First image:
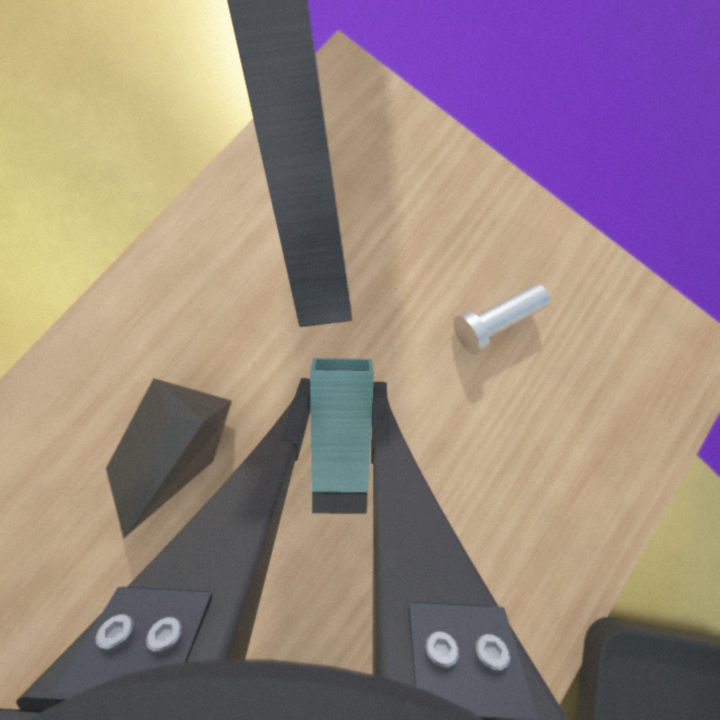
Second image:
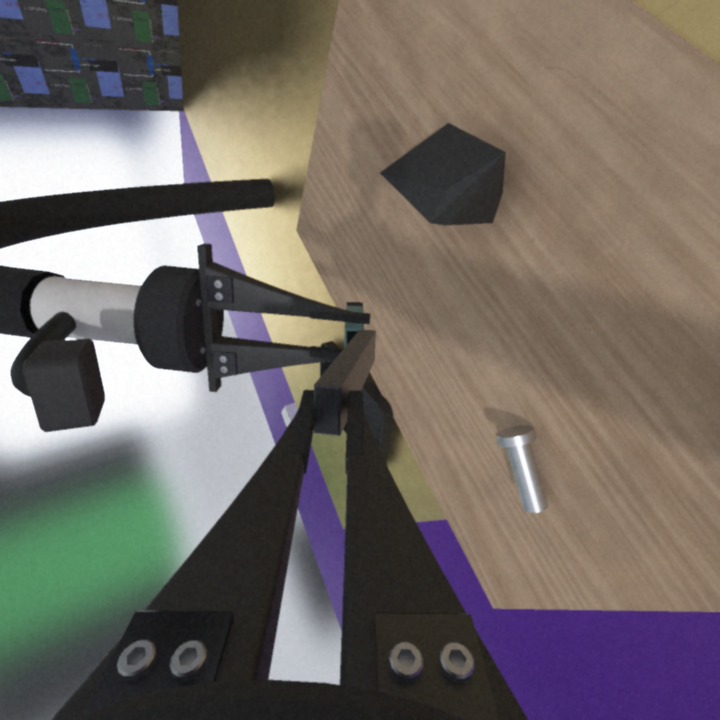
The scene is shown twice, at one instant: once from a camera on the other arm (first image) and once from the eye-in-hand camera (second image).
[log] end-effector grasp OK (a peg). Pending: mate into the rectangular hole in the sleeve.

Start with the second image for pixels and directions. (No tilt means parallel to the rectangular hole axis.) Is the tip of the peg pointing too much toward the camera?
No
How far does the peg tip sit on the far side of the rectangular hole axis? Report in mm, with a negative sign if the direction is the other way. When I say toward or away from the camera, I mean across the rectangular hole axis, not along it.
-5.7
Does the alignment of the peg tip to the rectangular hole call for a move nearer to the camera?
No
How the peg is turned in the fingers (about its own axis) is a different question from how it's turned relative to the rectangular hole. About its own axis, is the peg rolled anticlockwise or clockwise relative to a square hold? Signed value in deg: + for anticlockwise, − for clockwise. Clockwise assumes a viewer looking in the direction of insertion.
-1
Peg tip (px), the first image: (326, 319)
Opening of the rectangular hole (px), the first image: (342, 364)
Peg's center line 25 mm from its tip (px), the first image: (314, 251)
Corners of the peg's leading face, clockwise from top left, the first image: (303, 317), (350, 311), (350, 321), (301, 327)
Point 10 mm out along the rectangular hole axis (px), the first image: (342, 338)
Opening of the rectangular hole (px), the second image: (354, 344)
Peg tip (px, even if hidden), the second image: (367, 344)
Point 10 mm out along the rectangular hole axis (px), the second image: (353, 350)
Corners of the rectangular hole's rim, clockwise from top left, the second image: (346, 330), (362, 331), (361, 358), (346, 358)
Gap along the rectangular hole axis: 14.4 mm
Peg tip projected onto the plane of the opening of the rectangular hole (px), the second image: (367, 336)
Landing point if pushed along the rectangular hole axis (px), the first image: (326, 356)
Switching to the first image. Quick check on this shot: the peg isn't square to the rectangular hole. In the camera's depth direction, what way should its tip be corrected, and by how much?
Toward the camera, 9°
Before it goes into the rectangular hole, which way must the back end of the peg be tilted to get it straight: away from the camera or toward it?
The back end must be tilted 9° away from the camera.
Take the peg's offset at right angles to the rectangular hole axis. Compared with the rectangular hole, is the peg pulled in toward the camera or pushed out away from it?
Pushed out
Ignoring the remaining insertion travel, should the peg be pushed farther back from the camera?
No.
